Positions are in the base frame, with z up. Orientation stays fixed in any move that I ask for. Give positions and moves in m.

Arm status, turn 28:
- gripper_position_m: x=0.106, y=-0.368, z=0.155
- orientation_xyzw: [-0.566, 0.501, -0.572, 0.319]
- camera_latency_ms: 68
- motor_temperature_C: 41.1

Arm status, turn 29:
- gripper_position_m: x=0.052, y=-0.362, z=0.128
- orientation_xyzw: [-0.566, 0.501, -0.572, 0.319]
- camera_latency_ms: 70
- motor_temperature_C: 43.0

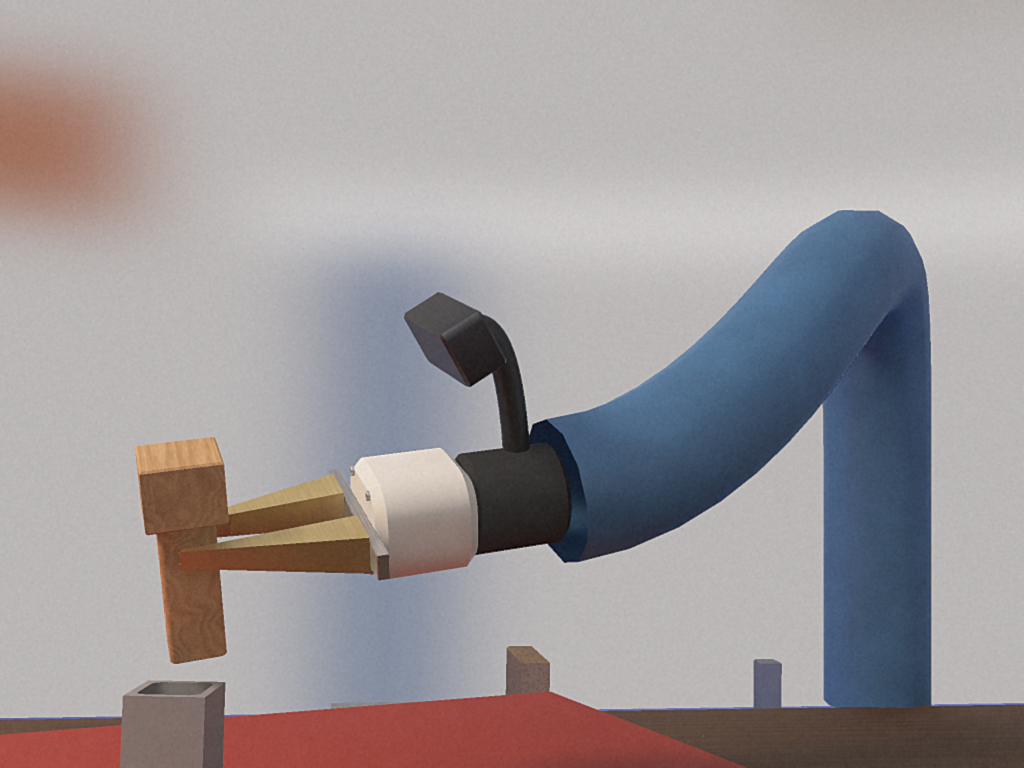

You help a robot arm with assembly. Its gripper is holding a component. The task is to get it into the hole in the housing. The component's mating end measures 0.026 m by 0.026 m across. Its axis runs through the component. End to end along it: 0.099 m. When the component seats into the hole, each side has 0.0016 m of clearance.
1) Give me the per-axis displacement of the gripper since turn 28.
x=-0.054, y=0.006, z=-0.027
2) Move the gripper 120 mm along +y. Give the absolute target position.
x=0.052, y=-0.242, z=0.128
